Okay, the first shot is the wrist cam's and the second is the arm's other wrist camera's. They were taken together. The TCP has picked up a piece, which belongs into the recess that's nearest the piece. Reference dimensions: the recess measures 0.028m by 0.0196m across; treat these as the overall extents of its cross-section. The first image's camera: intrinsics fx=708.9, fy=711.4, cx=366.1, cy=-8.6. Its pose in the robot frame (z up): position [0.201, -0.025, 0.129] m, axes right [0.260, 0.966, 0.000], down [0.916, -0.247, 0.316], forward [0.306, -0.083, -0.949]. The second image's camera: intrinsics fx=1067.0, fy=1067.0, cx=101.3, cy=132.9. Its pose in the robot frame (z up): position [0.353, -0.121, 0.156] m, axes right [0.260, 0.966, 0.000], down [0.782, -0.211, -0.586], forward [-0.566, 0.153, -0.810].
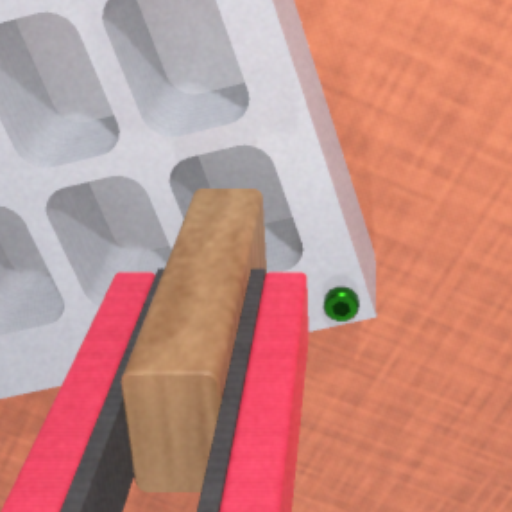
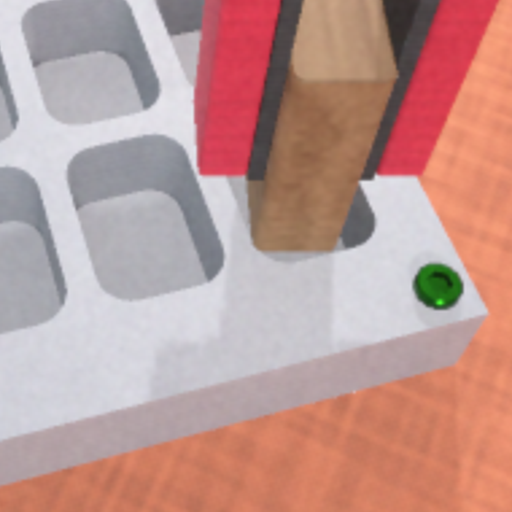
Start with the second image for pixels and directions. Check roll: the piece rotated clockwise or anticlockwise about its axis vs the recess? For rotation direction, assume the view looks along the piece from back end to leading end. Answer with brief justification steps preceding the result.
Across its leading end, its midline runs from (246, 193) to (329, 193)
Matched to the recess, that would run from (249, 202) to (326, 184)
So it's rolled about 15° clockwise
Answer: Clockwise
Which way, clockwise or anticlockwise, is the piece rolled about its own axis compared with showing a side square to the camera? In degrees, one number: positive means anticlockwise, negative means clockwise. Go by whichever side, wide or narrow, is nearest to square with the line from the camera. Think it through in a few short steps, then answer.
Across its leading end, its midline runs from (246, 193) to (329, 193)
Square to the camera, that would run from (247, 183) to (328, 204)
So it's rolled about 18° anticlockwise
Answer: 18
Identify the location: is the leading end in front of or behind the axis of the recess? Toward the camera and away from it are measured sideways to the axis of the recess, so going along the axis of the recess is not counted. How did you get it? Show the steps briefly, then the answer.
The second image: leading end at (287, 193), recess at (291, 178)
The first image: leading end at (231, 236), recess at (237, 216)
Let g be the gap along the axis, d the offset away from the second image's camera, and s the offset to the right in the second image
s ≈ 0.0 mm
In the second image it looks -2.4 mm out along the axis: 0.57 g + 0.82 d = -2.4
In the first image it looks 3.7 mm out along the axis: 0.6 g - 0.8 d + 0.02 s = 3.7
Solving: g = 1.2 mm, d = -3.7 mm
Answer: In front
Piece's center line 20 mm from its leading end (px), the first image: (208, 318)
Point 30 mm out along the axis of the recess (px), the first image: (201, 344)
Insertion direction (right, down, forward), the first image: [0.00, -0.32, 0.95]
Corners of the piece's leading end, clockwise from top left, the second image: (241, 137), (320, 138), (337, 253), (252, 253)
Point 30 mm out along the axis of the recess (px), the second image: (324, 53)
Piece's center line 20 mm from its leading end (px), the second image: (308, 114)
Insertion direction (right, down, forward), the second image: [0.00, 0.59, 0.81]
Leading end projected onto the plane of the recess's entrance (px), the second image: (286, 197)
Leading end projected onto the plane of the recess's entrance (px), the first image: (232, 232)
